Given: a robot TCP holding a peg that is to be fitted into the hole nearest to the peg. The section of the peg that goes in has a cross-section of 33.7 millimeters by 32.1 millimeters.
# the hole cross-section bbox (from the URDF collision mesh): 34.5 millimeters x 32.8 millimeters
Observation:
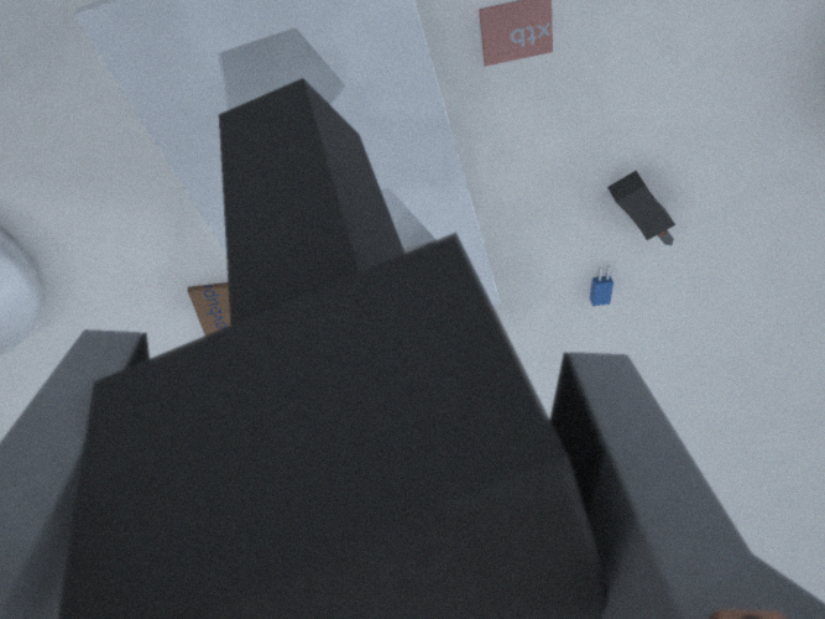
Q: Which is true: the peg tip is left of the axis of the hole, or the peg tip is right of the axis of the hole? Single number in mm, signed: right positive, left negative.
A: 3
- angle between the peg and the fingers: 17°
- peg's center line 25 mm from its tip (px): [299, 208]
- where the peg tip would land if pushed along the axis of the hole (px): [288, 90]
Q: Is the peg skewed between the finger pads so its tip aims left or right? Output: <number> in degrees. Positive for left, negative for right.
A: 13
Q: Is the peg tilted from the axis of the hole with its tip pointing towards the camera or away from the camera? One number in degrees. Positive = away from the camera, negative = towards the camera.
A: 3
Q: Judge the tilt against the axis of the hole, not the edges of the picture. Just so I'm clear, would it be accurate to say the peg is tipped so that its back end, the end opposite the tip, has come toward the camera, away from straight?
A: Yes
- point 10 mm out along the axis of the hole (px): [276, 107]
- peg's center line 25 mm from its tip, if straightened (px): [283, 213]
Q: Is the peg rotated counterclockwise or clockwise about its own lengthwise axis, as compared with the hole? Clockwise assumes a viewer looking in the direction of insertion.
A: counterclockwise
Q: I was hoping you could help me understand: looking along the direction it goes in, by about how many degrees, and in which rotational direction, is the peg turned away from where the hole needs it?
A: 2° counterclockwise
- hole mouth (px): [278, 87]
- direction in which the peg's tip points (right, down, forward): [-0.19, -0.57, 0.80]
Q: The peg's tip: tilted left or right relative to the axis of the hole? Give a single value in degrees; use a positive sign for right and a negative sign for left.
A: -8
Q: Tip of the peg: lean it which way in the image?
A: Right
